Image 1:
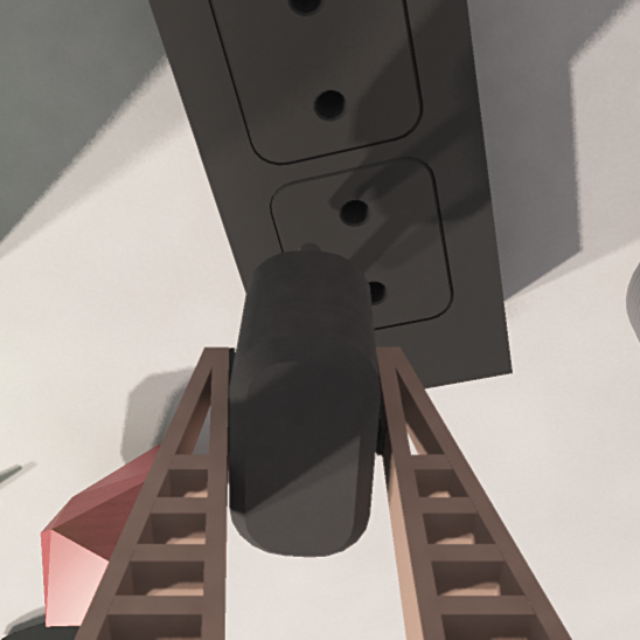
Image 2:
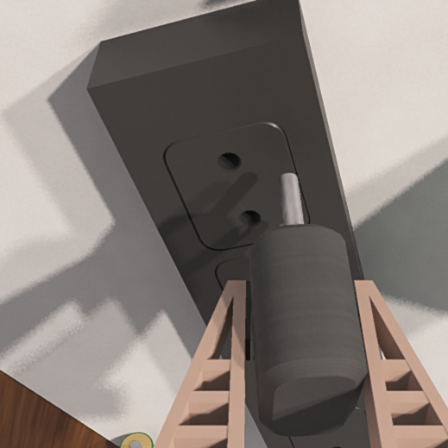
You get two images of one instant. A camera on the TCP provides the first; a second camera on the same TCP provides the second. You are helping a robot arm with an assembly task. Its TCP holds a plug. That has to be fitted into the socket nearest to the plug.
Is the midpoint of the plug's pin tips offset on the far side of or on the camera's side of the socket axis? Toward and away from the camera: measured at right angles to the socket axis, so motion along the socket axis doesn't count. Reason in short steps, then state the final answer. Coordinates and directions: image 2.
Image 2: leading end at (285, 203), socket at (239, 191)
Image 1: leading end at (307, 300), socket at (364, 254)
Let g be the gap along the axis, d the offset away from image 2's camera, and s the offset to the right in image 2
s ≈ 11.1 mm
In image 2 it looks 2.7 mm out along the axis: 0.64 g + 0.77 d - 0.04 s = 2.7
In image 1 it looks 6.8 mm out along the axis: 0.58 g - 0.81 d - 0.14 s = 6.8
Solving: g = 9.3 mm, d = -3.7 mm
So: camera's side

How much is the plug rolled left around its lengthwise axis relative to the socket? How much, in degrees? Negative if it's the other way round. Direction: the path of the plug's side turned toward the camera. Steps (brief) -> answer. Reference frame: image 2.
Across its leading end, its midline runs from (277, 203) to (294, 202)
Matched to the socket, that would run from (277, 205) to (294, 201)
So it's rolled about 15° right
So: -15

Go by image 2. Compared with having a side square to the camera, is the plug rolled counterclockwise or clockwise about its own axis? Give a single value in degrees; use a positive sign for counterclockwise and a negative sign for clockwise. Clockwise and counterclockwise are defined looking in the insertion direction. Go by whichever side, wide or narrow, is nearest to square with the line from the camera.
-7

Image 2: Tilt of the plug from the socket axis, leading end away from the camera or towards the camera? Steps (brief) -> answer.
If it were straight, the plug would be seen about 41° from end-on
It's seen about 53° from end-on
Its tail end leans 53 - 41 = 12° away from the camera, so its leading end points towards the camera
So: towards

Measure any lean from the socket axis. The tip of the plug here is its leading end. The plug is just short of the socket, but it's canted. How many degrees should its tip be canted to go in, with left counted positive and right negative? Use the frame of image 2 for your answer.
-3°

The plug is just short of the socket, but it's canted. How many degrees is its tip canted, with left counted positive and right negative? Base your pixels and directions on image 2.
+3°

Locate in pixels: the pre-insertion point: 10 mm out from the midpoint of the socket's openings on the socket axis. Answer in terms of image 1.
(369, 285)

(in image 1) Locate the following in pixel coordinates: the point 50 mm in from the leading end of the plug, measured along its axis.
(301, 459)

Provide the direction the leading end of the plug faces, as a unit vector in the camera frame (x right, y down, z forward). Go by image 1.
[0.08, -0.44, 0.90]

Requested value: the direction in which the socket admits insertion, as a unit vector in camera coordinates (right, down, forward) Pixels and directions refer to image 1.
[0.02, -0.61, 0.79]

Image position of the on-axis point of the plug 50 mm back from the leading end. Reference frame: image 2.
(311, 404)

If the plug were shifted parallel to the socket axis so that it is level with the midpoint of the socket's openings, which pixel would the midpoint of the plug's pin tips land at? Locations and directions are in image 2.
(284, 178)

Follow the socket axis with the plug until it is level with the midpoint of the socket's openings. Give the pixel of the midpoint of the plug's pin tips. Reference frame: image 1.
(305, 270)

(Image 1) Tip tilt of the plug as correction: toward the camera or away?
As correction, the tip should be tilted 12° toward the camera.

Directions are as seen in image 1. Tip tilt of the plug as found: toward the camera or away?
As found, the tip is tilted 12° away from the camera.

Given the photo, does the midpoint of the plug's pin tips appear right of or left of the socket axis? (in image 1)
left
